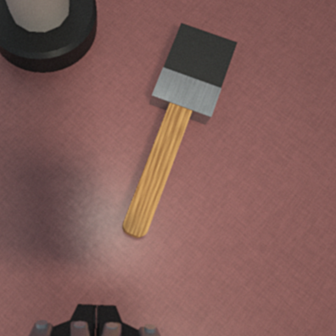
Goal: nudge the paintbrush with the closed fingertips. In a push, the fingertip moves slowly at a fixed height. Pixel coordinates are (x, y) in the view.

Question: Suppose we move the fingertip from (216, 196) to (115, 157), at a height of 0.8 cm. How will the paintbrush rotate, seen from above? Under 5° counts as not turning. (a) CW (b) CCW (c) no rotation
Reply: a
